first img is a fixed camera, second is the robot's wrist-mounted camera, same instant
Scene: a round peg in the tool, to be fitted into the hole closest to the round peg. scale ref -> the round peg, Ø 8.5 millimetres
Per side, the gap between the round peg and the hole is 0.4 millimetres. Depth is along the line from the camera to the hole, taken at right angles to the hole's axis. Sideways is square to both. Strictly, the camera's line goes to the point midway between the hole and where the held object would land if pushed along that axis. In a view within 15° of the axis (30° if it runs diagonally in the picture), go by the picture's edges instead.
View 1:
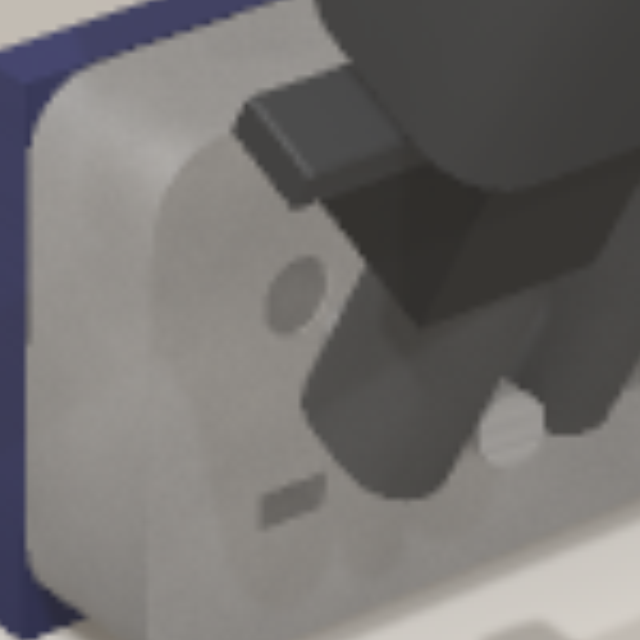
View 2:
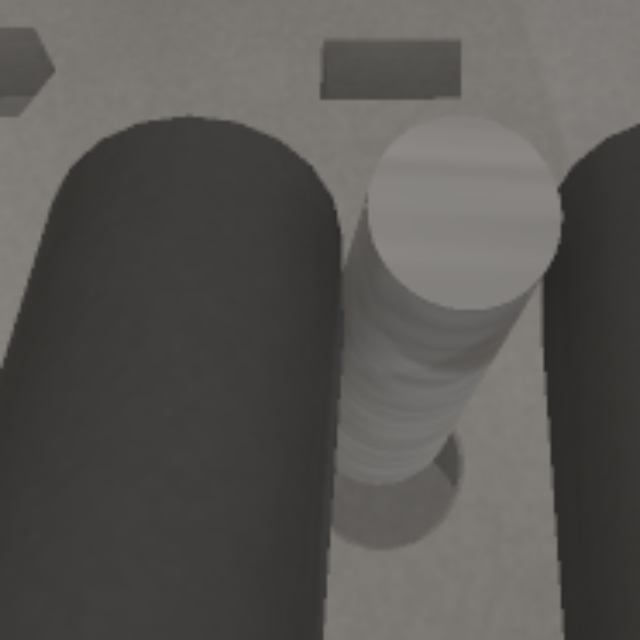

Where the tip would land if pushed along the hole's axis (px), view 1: [297, 296]
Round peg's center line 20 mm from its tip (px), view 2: [426, 296]
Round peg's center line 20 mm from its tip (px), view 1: [450, 391]
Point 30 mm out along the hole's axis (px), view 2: [365, 250]
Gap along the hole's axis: 9.9 mm
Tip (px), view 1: [353, 330]
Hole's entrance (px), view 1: [297, 297]
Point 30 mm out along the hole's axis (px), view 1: [473, 401]
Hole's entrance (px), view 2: [383, 464]
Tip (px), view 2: [379, 404]
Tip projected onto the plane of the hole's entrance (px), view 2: [384, 464]

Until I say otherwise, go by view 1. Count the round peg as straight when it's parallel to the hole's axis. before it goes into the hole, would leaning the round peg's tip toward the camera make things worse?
no

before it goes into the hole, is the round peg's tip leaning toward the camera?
no
